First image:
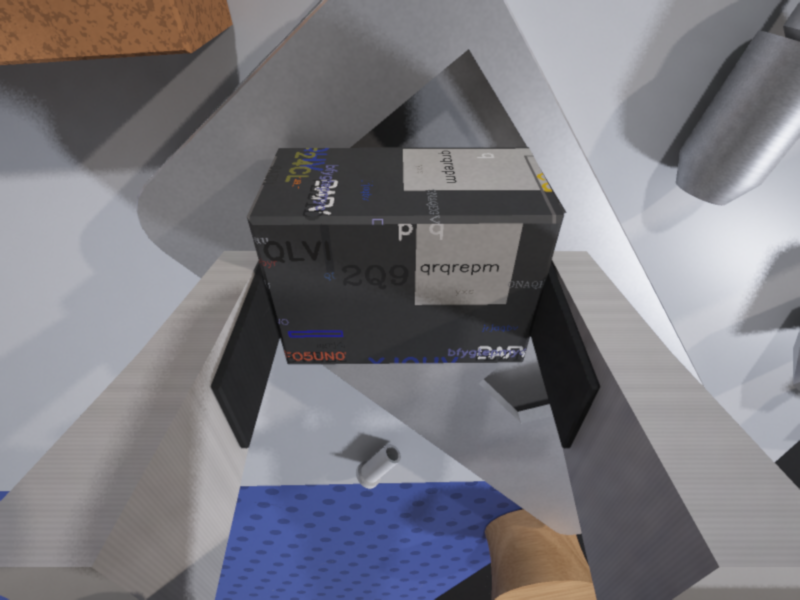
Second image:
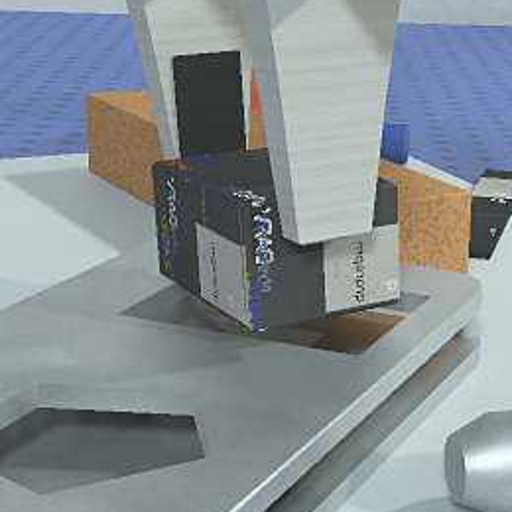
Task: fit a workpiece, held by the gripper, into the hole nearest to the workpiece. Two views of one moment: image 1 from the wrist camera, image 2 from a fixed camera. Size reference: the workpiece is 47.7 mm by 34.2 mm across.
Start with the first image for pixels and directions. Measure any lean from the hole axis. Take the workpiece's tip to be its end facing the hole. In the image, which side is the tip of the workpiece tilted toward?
Right
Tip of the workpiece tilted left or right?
Right
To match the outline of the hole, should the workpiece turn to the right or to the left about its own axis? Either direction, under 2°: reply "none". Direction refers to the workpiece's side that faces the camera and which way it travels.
left
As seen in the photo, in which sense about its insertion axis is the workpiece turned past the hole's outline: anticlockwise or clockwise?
clockwise
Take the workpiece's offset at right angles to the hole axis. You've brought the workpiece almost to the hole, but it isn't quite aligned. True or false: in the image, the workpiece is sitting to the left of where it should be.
True
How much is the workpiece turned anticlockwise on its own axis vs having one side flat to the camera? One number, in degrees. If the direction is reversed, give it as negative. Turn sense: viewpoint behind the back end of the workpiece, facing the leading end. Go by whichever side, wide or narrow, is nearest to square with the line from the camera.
-1
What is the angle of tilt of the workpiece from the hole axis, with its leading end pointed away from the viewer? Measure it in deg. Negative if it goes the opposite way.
-2
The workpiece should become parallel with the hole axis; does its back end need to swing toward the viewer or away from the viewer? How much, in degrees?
2° toward
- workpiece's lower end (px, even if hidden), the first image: [404, 222]
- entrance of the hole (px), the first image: [414, 217]
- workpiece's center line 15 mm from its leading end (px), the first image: [405, 264]
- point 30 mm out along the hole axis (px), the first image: [426, 305]
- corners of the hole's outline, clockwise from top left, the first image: [259, 223], [468, 48], [566, 212], [379, 327]
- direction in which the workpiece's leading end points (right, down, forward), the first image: [-0.01, -0.68, 0.73]
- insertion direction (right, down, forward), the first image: [-0.05, -0.65, 0.76]
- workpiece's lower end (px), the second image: [275, 290]
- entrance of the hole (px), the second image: [279, 305]
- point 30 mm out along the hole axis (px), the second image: [279, 168]
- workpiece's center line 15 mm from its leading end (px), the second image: [272, 222]
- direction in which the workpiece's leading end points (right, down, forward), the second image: [0.01, 0.94, 0.33]
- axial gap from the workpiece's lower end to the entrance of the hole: 2.6 mm
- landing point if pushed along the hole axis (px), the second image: [275, 301]
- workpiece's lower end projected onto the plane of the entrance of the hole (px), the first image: [403, 216]
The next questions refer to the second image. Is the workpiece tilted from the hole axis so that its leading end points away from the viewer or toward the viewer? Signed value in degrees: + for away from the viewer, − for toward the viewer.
-1
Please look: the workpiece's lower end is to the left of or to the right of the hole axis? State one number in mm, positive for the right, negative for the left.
-0.7
